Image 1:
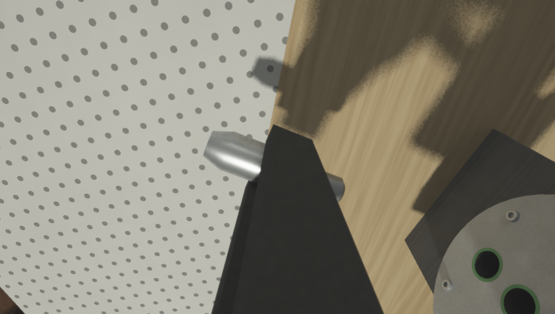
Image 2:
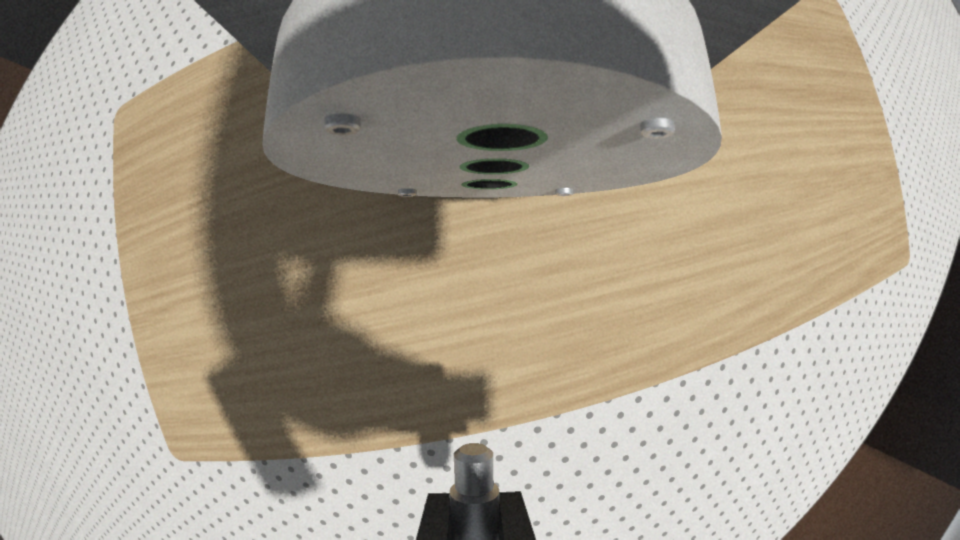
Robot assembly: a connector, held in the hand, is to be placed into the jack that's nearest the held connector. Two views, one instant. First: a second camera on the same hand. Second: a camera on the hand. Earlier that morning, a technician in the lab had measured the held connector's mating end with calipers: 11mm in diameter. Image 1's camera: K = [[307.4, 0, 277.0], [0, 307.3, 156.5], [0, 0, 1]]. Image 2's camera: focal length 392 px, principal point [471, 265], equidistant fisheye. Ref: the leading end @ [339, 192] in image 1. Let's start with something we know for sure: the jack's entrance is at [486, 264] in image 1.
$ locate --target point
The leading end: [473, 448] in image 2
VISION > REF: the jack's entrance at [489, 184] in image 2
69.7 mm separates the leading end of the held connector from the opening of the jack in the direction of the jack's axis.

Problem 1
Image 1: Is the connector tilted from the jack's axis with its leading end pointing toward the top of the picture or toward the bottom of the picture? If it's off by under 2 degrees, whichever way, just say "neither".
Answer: neither

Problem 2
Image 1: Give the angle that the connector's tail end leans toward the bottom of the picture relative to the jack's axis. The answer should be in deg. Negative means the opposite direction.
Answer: 1

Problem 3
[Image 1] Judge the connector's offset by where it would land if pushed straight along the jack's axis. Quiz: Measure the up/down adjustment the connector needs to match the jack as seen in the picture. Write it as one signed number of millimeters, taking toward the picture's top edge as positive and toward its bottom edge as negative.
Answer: -5.0 mm

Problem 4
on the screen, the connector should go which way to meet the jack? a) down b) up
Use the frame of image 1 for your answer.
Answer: a

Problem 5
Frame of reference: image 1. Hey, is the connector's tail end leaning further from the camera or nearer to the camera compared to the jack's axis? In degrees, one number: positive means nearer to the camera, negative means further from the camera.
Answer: 0
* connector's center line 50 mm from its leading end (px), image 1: [210, 144]
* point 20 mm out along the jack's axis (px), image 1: [446, 248]
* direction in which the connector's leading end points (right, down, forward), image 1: [0.92, 0.35, 0.17]
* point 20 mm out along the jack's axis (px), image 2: [490, 265]
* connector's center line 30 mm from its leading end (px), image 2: [475, 531]
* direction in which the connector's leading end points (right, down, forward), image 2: [-0.02, -1.00, -0.01]
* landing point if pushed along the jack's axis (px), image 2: [471, 186]
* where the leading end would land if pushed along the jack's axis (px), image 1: [490, 252]
